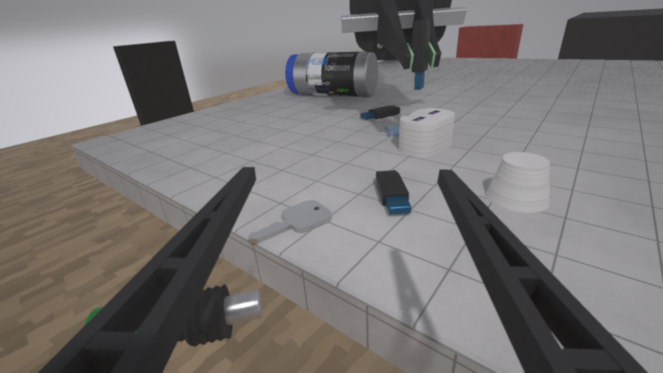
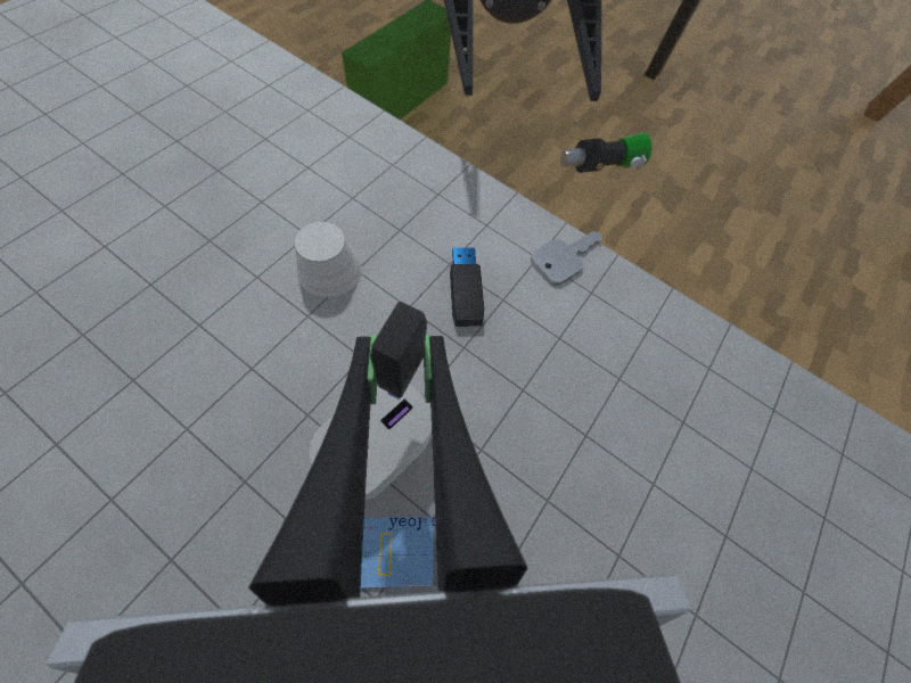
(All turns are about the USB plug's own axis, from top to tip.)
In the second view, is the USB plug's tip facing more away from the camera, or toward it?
away
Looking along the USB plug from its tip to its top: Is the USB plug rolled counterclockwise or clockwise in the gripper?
counterclockwise
